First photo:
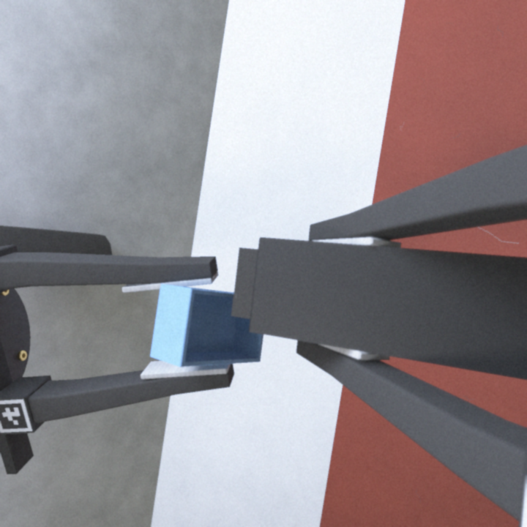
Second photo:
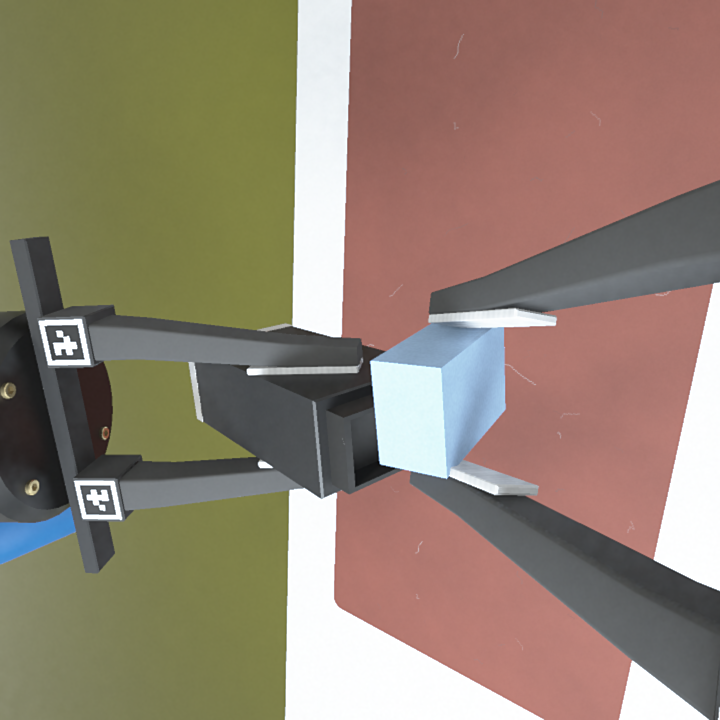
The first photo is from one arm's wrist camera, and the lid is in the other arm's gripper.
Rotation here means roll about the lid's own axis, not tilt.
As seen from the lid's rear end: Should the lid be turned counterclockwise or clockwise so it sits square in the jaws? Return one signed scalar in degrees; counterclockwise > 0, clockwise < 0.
-22
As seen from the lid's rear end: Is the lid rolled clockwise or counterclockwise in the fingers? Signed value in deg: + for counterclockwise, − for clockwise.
22
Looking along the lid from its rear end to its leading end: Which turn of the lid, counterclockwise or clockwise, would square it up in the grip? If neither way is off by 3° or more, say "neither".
clockwise
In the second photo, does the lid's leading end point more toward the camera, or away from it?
away
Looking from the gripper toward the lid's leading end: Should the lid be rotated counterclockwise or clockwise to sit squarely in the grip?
clockwise
